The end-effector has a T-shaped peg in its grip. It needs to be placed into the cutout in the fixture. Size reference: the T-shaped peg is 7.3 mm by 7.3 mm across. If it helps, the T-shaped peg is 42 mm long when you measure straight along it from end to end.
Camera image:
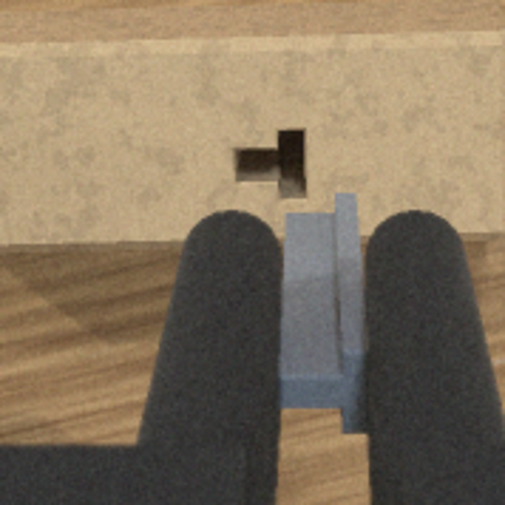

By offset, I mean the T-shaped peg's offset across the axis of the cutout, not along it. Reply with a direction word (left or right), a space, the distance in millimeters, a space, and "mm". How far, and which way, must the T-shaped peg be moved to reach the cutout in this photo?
left 6.0 mm
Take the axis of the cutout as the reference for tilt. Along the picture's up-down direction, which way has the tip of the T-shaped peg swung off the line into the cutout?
Upward
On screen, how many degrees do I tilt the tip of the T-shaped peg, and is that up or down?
2.4°, down
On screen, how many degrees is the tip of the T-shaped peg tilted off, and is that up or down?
2.4°, up
